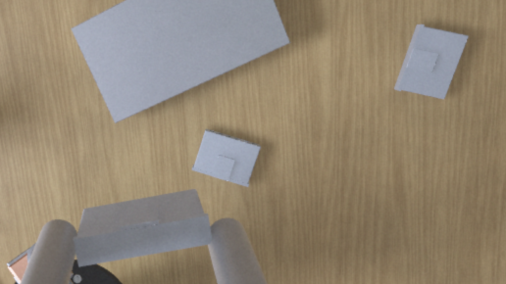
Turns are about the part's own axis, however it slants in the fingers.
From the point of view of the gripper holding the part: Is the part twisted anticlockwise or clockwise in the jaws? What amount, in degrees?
10° anticlockwise

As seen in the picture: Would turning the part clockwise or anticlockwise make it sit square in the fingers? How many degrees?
10° clockwise
